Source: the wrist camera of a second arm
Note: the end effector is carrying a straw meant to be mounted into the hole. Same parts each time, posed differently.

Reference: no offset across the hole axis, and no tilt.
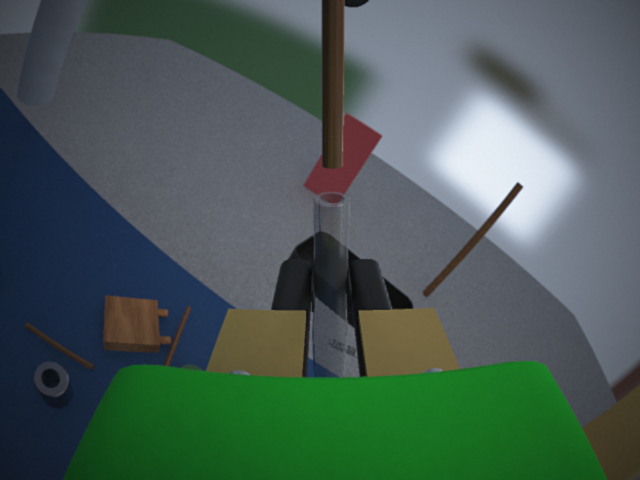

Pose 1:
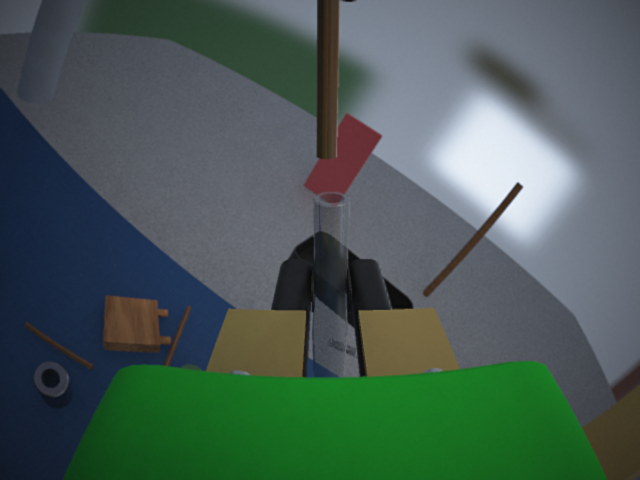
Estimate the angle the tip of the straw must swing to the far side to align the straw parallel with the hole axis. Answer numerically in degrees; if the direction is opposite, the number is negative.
1

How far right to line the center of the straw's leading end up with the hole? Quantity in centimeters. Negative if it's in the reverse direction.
0.16
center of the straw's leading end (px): (326, 156)
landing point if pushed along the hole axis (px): (326, 196)

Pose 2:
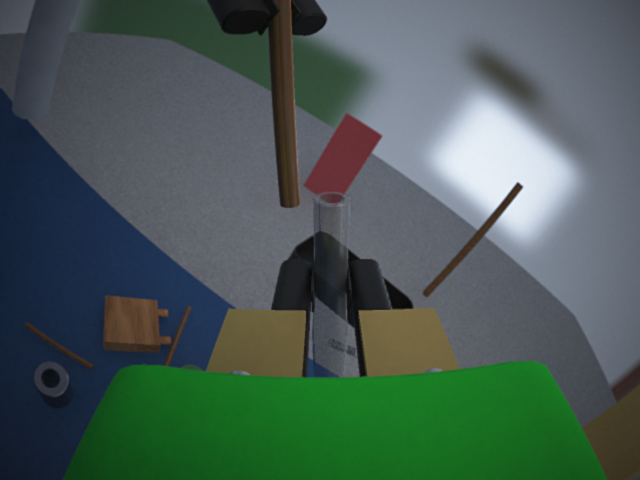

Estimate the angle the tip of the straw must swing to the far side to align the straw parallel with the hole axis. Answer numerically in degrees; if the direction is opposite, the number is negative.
0

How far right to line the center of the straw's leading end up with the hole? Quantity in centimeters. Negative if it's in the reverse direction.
1.19
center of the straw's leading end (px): (290, 203)
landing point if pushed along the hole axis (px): (290, 204)

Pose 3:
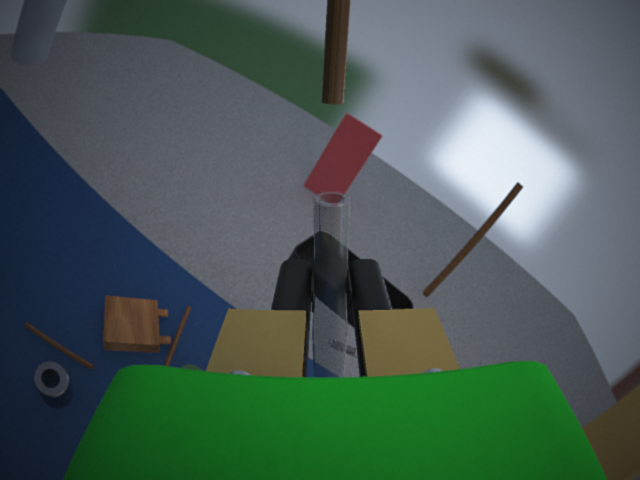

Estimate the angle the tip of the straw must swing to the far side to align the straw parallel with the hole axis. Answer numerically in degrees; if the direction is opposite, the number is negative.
-5

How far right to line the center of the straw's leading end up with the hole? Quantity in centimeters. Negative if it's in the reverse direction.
0.01
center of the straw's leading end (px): (332, 102)
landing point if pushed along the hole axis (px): (331, 198)

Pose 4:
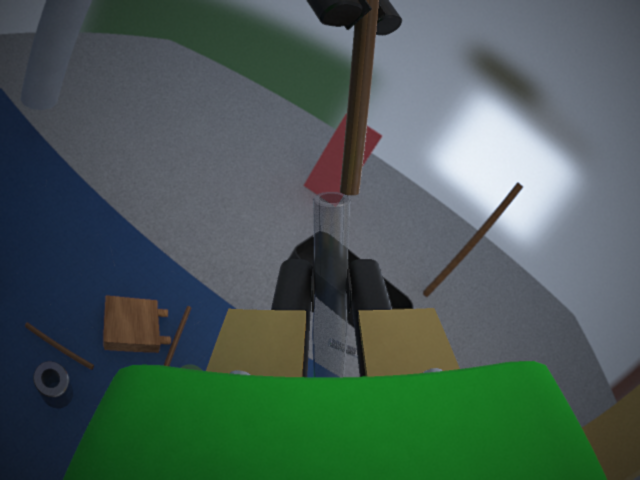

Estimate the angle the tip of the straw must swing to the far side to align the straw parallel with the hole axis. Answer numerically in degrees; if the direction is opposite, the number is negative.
0

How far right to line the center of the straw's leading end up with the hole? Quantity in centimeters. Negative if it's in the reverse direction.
-0.51
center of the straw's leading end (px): (349, 191)
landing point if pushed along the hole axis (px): (349, 197)

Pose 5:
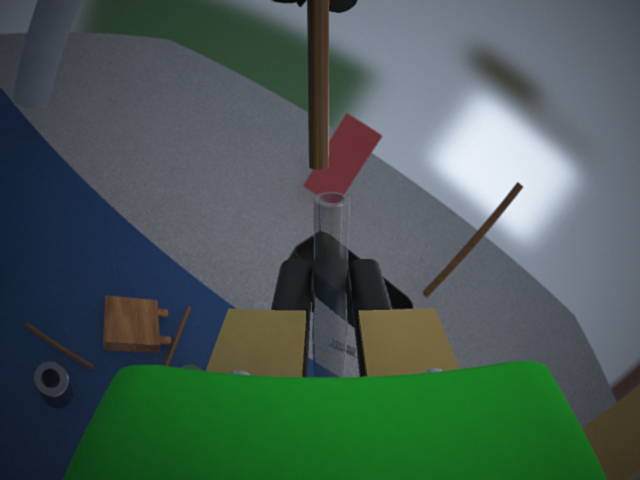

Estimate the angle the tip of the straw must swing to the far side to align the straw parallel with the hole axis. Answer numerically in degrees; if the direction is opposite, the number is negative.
0

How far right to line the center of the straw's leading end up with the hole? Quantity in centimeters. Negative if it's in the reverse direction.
0.38
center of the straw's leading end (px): (318, 166)
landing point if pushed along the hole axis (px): (318, 194)

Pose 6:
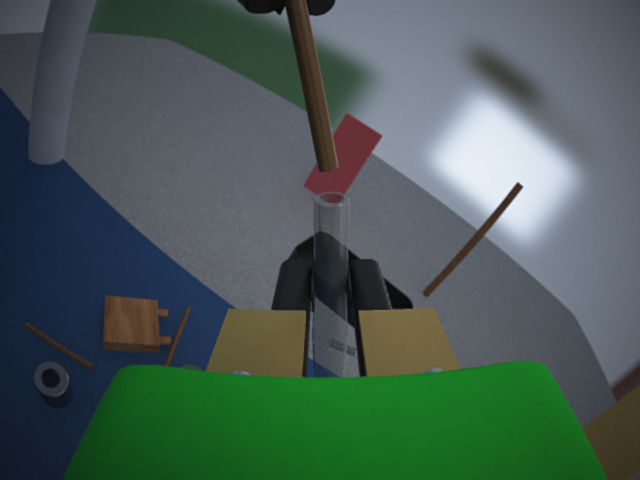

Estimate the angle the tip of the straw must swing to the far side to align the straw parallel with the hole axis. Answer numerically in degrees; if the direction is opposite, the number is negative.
4

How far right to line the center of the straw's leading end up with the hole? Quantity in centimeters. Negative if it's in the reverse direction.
0.11
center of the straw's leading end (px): (328, 169)
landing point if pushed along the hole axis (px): (328, 196)

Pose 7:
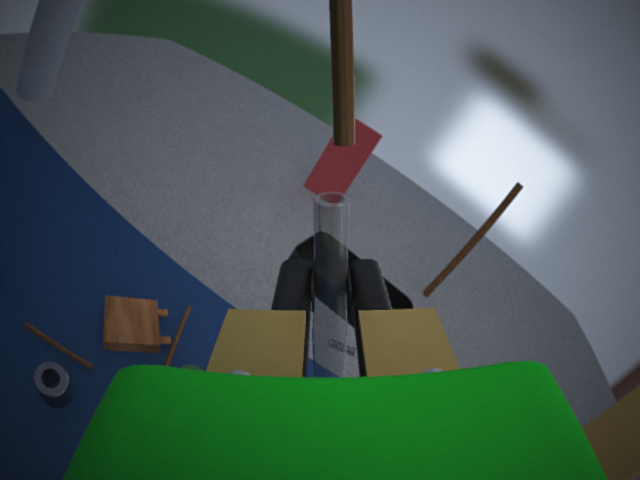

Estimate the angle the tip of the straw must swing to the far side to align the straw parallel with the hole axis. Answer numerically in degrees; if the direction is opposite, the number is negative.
1

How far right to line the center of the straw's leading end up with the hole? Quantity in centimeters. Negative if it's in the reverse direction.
-0.32
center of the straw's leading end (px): (344, 144)
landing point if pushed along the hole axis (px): (342, 201)
